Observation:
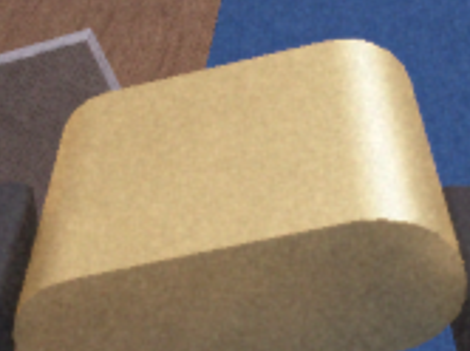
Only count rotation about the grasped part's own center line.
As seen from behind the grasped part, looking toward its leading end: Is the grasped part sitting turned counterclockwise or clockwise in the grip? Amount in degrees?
counterclockwise, 15.9°
